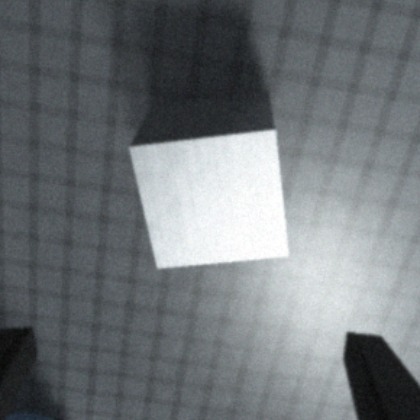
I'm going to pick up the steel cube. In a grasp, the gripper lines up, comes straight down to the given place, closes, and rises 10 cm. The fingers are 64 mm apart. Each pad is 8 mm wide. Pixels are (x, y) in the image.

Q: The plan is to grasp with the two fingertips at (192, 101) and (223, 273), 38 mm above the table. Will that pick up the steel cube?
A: Yes.
